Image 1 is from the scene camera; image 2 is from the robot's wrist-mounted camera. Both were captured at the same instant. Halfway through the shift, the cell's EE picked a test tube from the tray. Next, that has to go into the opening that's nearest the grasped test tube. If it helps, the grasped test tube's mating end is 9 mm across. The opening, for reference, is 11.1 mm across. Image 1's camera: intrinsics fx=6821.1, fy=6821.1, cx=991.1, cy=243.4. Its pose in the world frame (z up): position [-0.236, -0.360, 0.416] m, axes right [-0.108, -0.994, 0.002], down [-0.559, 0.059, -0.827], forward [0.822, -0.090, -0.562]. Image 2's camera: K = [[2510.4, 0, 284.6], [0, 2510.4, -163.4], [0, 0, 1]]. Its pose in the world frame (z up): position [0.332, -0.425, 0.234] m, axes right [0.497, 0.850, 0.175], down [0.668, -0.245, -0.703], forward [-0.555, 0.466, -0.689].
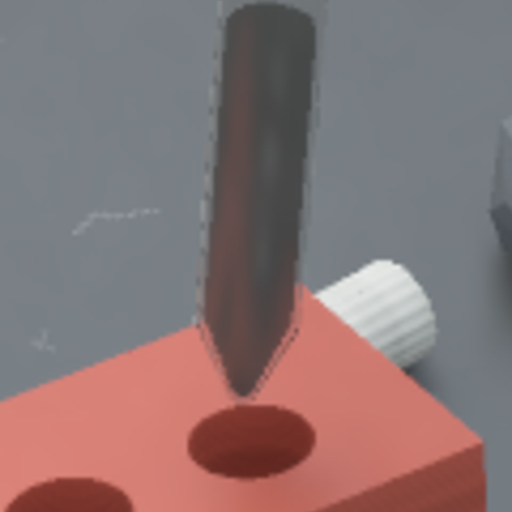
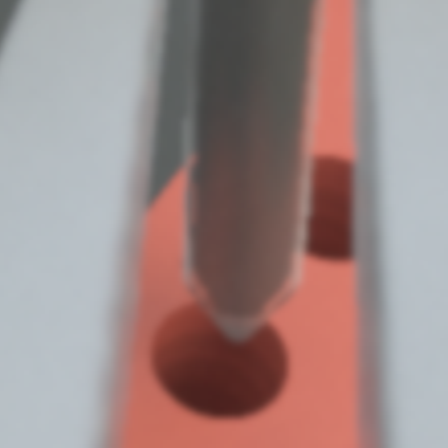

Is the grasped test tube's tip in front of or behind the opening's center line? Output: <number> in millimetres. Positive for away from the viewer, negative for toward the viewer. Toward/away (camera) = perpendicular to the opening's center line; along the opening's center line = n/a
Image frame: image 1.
0
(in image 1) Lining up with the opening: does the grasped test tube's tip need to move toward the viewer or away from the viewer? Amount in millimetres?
0 mm
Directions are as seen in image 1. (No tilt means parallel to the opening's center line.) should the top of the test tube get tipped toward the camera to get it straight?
no
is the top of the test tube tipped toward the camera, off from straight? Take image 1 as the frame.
yes
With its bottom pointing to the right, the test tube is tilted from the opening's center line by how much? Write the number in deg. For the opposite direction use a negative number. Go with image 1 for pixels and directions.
-7
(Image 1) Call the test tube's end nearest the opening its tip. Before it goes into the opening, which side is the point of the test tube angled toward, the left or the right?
It's angled toward the left.
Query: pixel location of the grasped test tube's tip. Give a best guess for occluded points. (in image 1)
(241, 396)
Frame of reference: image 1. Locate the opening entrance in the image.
(251, 441)
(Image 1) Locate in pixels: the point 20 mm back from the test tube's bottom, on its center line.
(256, 211)
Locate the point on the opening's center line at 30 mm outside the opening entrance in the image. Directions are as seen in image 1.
(230, 152)
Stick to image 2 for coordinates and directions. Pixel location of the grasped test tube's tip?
(238, 327)
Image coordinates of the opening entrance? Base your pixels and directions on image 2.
(220, 358)
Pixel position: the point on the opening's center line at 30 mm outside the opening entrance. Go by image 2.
(287, 118)
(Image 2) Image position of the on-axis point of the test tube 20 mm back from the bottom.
(247, 170)
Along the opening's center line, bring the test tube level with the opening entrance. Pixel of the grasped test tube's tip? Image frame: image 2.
(229, 360)
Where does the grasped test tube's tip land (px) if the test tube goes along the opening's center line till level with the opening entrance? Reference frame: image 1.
(244, 439)
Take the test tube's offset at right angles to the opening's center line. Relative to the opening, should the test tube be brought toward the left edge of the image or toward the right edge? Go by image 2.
It should be brought toward the left edge.
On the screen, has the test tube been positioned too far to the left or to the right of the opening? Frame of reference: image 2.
It has been positioned too far to the right.
